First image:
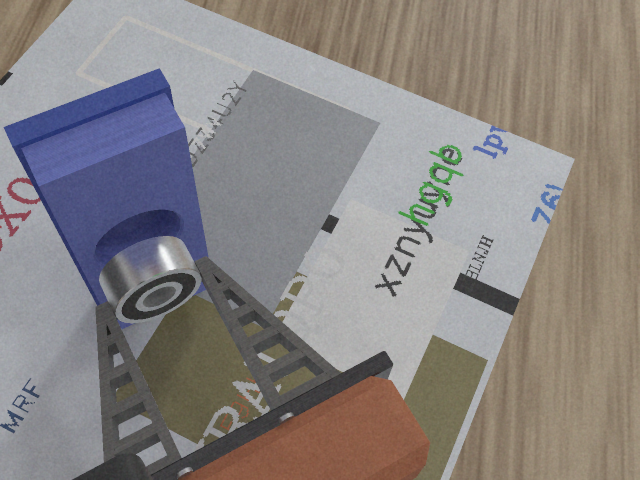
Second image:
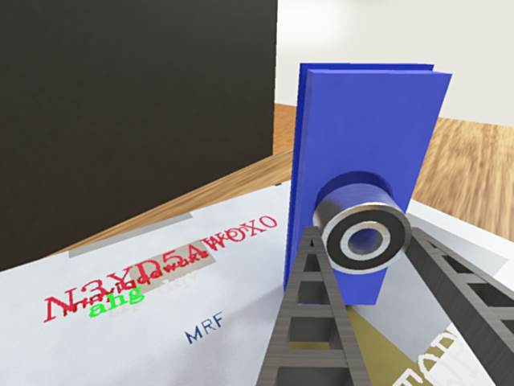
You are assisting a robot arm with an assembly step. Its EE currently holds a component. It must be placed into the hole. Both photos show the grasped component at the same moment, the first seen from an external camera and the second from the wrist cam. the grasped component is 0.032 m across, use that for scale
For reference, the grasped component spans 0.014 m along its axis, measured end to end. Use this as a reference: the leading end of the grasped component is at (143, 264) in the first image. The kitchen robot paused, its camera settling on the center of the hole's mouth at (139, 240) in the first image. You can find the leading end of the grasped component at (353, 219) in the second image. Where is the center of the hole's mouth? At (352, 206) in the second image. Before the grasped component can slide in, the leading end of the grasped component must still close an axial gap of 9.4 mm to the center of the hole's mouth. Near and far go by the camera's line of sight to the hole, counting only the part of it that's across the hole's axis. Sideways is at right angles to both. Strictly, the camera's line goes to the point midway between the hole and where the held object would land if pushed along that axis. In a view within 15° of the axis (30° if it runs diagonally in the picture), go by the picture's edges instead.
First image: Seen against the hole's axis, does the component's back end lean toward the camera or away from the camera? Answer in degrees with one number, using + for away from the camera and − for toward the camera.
0.0

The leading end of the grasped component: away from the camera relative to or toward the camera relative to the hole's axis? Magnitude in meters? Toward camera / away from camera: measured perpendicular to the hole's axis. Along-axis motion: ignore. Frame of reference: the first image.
0.0000 m
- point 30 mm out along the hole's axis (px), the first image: (174, 308)
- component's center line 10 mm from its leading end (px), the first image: (154, 287)
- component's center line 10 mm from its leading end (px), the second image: (361, 234)
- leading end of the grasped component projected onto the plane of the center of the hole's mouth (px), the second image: (346, 206)
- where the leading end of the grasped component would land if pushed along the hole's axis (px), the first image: (132, 243)
